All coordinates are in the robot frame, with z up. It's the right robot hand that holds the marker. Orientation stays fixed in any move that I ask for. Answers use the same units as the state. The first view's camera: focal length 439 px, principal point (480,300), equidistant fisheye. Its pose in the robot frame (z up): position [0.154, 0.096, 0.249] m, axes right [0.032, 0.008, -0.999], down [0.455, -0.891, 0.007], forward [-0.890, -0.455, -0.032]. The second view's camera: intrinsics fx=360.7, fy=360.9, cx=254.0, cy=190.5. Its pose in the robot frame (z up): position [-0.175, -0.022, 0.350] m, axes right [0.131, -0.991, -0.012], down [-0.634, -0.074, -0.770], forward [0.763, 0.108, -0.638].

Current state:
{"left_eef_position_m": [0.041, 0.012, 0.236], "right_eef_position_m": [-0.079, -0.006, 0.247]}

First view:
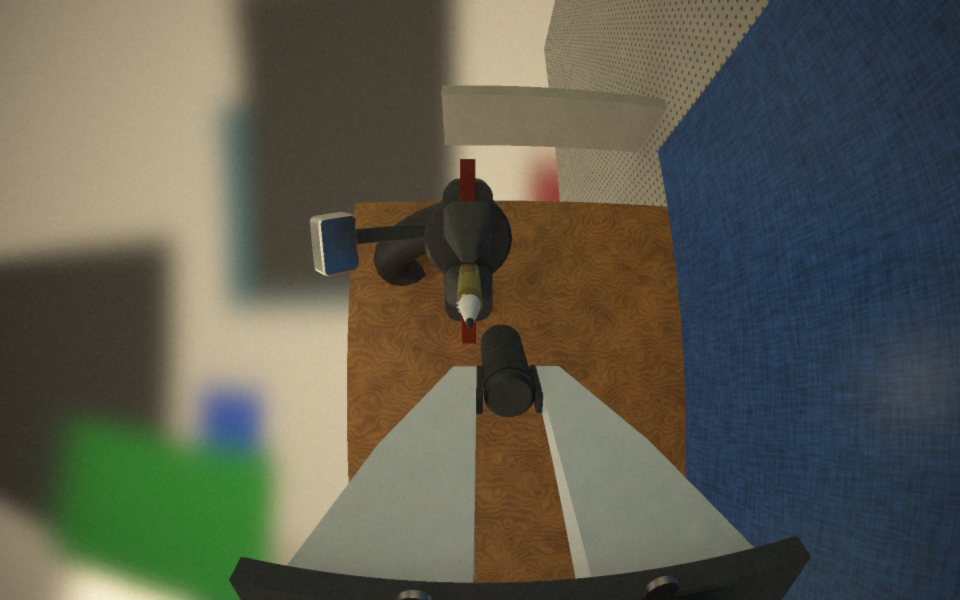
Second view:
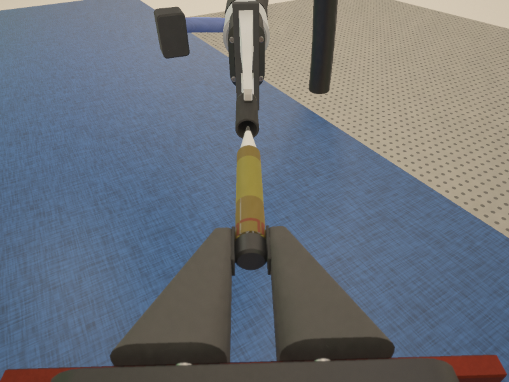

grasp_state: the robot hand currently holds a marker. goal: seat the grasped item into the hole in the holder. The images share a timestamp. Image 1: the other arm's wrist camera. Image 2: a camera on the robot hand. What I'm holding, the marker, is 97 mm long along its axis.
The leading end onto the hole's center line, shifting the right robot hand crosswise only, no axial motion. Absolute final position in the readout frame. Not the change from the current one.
[-0.079, -0.006, 0.236]
